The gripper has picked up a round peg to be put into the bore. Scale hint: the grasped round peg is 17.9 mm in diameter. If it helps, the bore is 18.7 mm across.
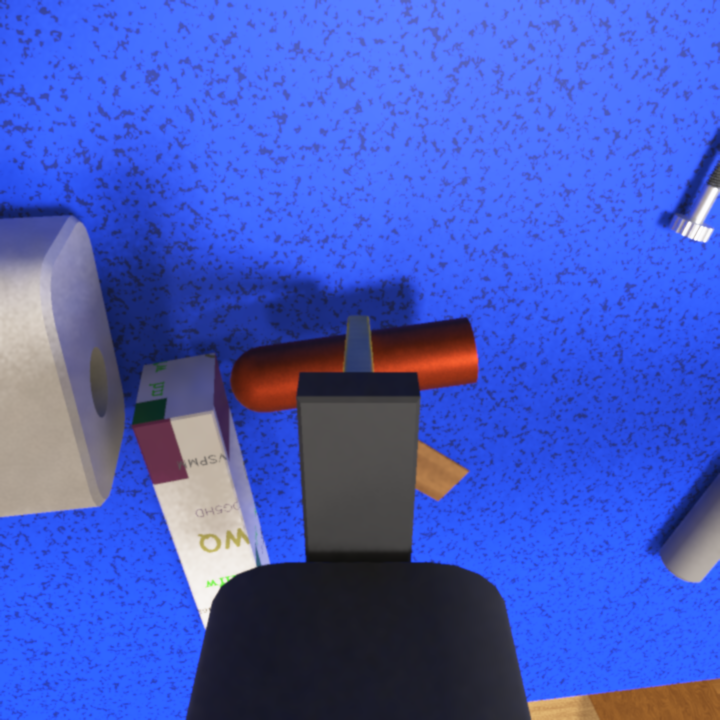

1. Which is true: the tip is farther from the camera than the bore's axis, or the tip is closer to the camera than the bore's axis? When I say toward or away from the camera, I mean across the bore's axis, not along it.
Closer

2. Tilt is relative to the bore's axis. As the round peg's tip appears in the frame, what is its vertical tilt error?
Tip tilted down

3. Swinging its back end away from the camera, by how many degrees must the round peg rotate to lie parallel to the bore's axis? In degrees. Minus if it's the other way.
+7.1

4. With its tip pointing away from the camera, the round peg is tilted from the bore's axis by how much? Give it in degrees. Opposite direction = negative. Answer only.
+7.1

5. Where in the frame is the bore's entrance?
(99, 382)

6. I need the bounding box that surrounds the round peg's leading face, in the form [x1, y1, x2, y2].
[230, 377, 233, 390]

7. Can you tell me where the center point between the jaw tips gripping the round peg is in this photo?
(358, 358)

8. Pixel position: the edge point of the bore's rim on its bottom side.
(102, 417)

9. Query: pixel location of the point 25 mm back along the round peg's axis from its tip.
(324, 370)

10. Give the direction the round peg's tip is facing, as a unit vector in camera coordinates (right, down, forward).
[-0.99, 0.14, -0.01]

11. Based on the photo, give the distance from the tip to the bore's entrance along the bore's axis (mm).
34.1

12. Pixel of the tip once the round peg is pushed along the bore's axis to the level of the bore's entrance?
(98, 395)
